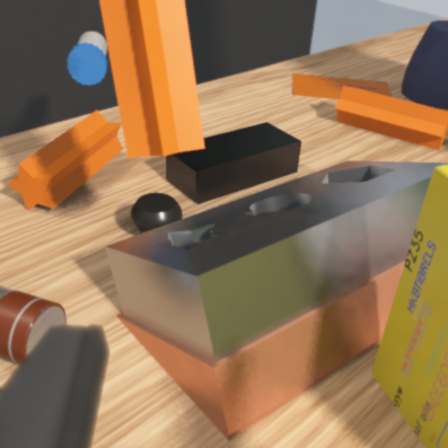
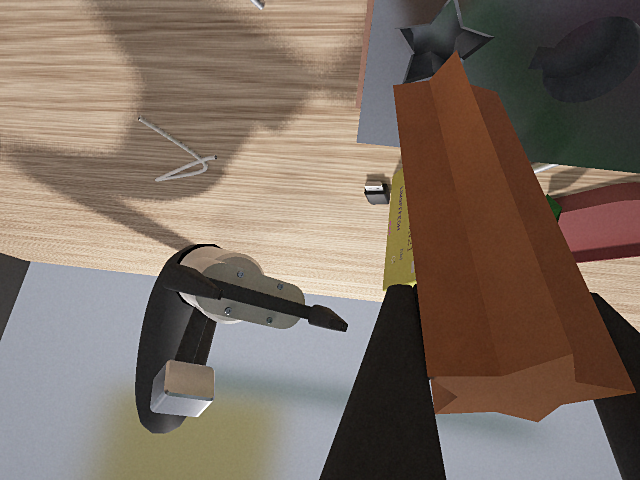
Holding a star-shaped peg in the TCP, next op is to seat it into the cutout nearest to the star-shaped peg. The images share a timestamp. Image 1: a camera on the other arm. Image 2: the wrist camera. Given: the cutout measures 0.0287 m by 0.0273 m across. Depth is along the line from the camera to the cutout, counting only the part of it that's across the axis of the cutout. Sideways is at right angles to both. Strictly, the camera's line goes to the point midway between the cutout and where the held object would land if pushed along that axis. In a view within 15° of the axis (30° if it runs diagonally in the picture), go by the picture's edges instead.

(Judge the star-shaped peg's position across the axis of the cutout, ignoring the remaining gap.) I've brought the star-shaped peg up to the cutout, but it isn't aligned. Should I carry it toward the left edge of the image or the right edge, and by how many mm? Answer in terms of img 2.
The right edge, 2.1 mm
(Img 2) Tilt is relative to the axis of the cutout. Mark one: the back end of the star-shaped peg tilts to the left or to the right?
right
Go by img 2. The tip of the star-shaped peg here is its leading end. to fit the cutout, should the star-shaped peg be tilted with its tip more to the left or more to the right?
right
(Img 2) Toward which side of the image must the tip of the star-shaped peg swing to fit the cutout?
Right
